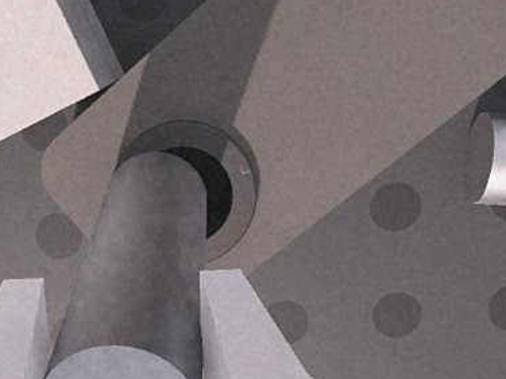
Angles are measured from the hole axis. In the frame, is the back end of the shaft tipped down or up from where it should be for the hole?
down
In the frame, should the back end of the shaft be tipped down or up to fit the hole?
up
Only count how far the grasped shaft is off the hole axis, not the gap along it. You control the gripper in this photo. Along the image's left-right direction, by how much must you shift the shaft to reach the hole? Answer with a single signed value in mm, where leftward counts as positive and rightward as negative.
-4.1 mm
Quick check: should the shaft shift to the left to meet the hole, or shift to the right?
It should shift to the right.
